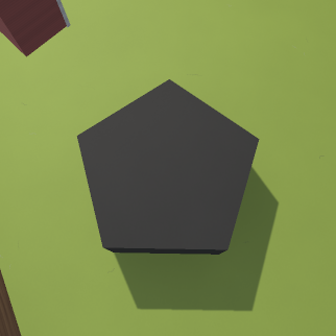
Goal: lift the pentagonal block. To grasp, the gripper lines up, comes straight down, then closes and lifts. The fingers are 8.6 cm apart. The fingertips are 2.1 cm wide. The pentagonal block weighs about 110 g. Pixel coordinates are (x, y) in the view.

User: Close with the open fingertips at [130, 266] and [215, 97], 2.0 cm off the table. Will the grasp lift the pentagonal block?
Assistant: Yes.
